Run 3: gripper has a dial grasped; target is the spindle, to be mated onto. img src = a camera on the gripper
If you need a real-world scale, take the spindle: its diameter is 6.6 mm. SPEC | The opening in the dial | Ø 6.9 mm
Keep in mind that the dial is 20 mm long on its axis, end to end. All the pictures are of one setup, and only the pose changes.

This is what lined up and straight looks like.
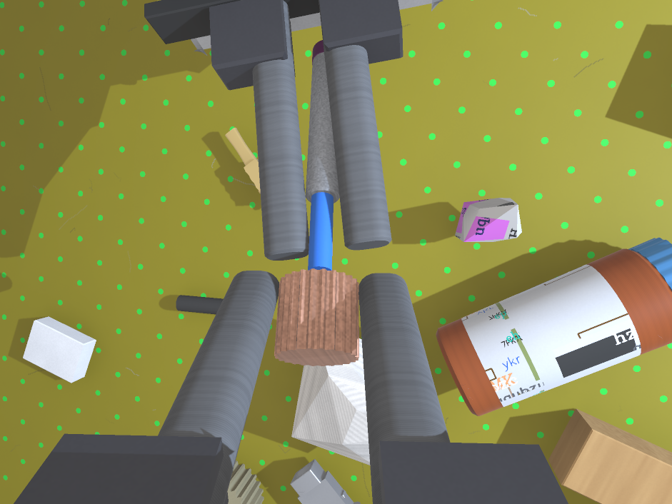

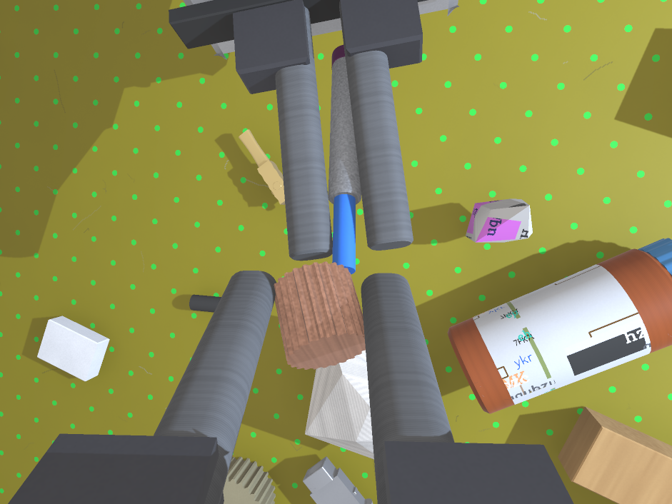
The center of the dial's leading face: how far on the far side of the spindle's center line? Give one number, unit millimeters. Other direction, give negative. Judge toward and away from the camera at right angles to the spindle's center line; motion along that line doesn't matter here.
-3
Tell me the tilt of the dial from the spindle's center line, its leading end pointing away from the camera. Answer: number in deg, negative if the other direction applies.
8
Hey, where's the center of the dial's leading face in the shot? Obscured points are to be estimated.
[312, 283]

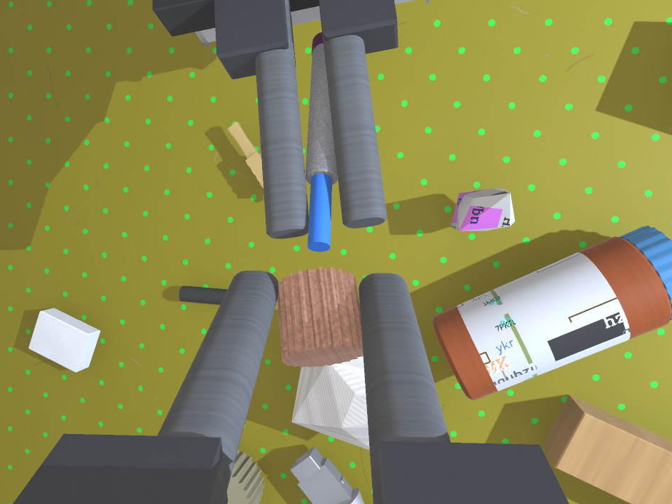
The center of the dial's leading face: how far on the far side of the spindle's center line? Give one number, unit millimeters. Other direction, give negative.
-3
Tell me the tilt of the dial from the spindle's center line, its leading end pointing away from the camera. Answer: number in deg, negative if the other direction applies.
1
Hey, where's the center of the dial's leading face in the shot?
[316, 283]

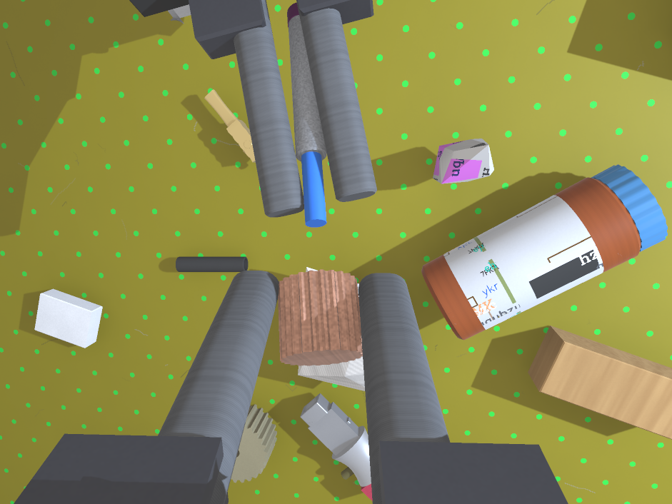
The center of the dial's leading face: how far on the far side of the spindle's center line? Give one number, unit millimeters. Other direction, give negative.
-12
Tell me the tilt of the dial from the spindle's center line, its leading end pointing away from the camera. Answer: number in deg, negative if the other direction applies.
4
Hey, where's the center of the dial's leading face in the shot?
[317, 283]
